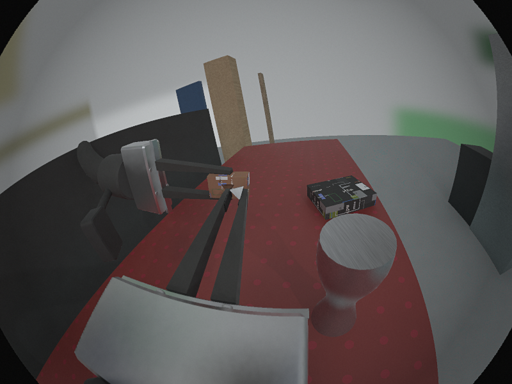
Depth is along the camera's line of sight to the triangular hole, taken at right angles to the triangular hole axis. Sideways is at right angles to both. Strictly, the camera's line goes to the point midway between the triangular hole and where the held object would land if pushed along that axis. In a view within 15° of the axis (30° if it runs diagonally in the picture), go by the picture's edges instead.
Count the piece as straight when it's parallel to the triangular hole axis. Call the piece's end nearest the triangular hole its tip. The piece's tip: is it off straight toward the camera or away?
Away, by 29.1°.
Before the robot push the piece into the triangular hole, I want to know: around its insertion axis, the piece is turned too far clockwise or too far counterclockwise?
Too far counterclockwise
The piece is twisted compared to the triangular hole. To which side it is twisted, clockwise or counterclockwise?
Counterclockwise
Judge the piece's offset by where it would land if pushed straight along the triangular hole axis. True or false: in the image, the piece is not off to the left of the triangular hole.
True
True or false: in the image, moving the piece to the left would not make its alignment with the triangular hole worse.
True
